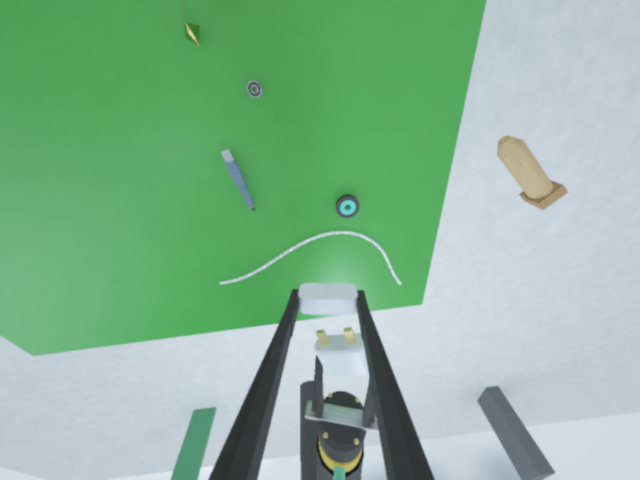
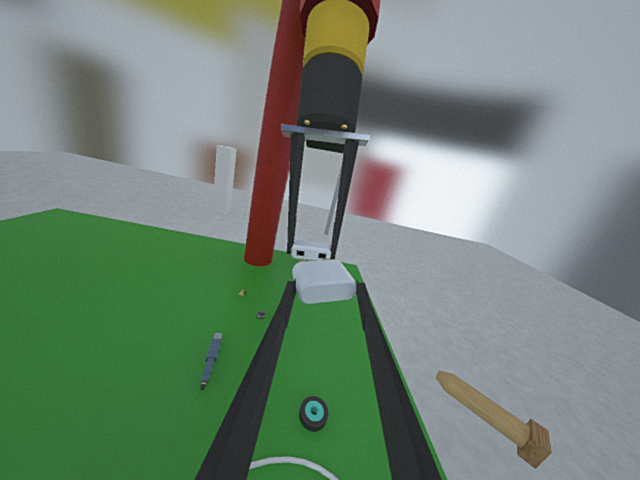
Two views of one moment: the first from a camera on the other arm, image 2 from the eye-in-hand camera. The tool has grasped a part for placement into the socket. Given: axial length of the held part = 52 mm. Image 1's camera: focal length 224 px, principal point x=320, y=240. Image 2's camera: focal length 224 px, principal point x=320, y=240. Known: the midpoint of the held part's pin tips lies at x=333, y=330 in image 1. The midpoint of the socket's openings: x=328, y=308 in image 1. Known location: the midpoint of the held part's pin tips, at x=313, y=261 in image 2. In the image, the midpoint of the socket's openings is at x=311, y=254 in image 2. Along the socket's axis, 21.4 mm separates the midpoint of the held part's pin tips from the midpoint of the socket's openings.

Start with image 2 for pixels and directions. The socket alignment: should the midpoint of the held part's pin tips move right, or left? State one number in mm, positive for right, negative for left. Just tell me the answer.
-3
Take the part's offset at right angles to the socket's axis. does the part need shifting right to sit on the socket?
no
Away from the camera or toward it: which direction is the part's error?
Toward the camera.
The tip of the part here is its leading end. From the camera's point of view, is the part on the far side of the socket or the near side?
The near side
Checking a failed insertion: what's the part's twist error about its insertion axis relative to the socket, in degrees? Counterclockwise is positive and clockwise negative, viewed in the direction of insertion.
3.8°
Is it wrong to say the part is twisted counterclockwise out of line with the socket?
No
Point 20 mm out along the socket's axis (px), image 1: x=328, y=325
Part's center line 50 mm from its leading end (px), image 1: x=348, y=365
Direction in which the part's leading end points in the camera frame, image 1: [-0.30, -0.81, -0.50]
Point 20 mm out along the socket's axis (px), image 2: x=309, y=263
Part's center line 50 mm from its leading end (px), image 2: x=328, y=291
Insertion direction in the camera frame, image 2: [0.04, -0.32, 0.94]
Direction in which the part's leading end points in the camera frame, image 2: [-0.24, -0.34, 0.91]
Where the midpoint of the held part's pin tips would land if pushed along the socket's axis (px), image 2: x=315, y=252
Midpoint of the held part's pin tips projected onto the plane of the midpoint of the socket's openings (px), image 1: x=333, y=311
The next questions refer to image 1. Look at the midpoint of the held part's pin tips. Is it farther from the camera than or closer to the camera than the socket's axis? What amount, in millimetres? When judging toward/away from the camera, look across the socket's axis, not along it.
Closer, 3 mm
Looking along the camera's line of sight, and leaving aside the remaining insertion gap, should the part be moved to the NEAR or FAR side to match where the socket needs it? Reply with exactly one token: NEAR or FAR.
FAR
